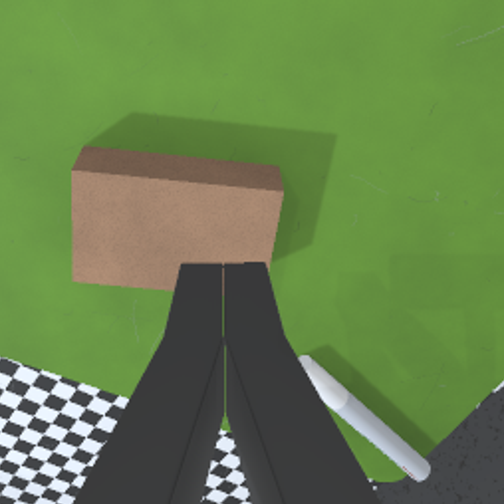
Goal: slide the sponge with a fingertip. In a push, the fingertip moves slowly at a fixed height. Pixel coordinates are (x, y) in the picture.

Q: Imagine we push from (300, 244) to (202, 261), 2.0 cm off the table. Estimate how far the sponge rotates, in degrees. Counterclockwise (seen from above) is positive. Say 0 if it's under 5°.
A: -13
